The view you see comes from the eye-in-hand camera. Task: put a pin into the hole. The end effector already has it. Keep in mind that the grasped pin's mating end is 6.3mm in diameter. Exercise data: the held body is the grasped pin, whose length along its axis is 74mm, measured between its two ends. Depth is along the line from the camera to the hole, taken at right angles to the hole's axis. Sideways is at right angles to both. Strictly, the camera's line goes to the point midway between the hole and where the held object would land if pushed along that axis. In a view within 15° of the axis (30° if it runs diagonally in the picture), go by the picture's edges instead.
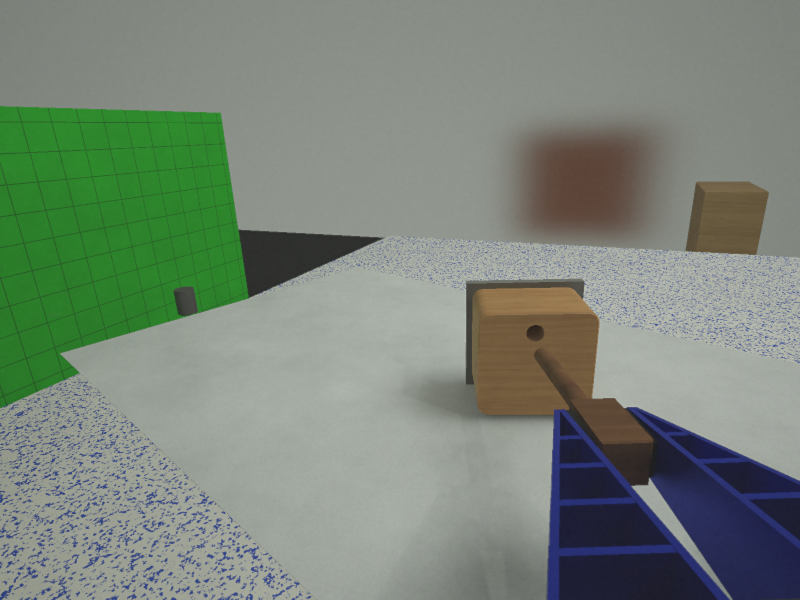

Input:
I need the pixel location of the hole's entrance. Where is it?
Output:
(535, 333)
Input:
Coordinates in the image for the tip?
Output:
(541, 354)
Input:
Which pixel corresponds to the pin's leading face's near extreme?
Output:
(539, 349)
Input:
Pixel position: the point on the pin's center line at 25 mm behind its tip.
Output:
(561, 380)
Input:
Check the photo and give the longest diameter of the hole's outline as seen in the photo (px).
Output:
18
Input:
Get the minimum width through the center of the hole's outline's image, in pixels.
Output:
16
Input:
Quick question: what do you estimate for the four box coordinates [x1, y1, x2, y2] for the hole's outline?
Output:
[526, 325, 544, 341]
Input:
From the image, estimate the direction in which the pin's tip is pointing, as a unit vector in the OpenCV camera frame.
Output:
[0.00, -0.26, 0.97]
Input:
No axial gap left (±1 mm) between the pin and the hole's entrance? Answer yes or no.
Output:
no
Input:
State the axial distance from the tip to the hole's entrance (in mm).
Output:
11.2
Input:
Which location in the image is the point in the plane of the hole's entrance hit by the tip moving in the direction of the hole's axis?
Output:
(536, 342)
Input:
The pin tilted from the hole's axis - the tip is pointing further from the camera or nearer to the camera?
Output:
further
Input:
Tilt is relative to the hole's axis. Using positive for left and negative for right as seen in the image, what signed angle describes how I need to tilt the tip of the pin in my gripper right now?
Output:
-5°
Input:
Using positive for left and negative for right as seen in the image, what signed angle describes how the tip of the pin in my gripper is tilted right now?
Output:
5°
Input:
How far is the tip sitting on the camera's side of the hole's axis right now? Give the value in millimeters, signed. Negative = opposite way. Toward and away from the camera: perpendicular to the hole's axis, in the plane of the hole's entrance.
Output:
-4.0
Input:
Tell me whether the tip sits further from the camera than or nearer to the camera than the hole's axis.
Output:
further
